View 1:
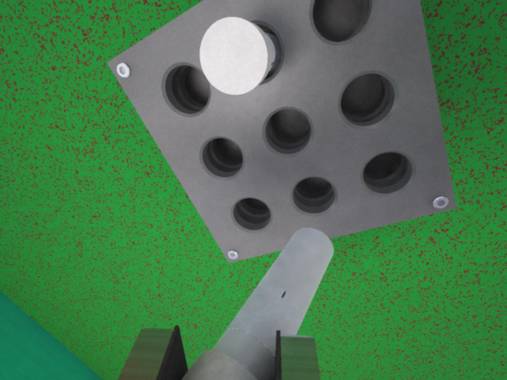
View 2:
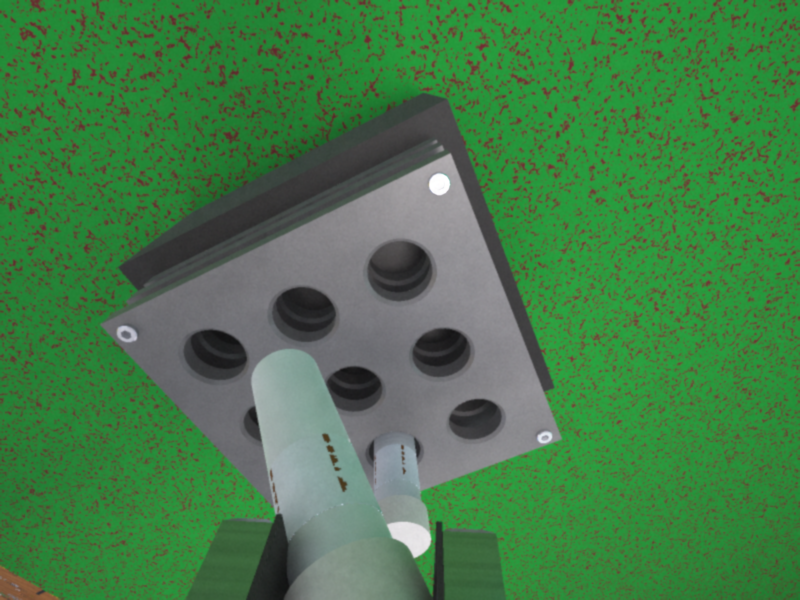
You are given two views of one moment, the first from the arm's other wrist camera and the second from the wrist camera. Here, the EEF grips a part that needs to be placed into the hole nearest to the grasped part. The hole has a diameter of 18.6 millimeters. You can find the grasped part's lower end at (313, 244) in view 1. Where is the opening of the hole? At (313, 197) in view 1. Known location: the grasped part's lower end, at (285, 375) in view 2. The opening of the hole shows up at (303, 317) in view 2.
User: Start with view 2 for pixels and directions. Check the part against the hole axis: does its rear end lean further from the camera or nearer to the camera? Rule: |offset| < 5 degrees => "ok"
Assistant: nearer
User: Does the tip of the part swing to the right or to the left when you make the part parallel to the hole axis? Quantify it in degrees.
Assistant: 18 degrees right
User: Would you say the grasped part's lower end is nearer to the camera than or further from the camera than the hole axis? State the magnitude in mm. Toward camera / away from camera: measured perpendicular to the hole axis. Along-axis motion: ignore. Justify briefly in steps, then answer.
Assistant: View 2: tip at (285, 375), hole at (303, 317)
View 1: tip at (313, 244), hole at (313, 197)
Let g be the gap along the axis, d the offset away from view 2's camera, and s the offset to the right in view 2
s ≈ -0.5 mm
In view 2 it looks 13.8 mm out along the axis: 0.51 g + 0.86 d = 13.8
In view 1 it looks 16.5 mm out along the axis: 0.48 g - 0.78 d - 0.39 s = 16.5
Solving: g = 30.6 mm, d = -2.1 mm
Final answer: 2.1 mm nearer
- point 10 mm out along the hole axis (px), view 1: (313, 208)
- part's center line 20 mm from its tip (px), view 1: (290, 282)
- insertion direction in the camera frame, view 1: [0.18, -0.47, 0.86]
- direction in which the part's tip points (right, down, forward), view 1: [0.50, -0.43, 0.75]
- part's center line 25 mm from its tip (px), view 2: (308, 450)
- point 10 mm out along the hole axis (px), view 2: (298, 335)
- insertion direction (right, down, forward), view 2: [-0.06, -0.47, 0.88]
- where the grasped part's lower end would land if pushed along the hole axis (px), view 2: (303, 311)
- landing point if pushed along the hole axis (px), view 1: (312, 201)
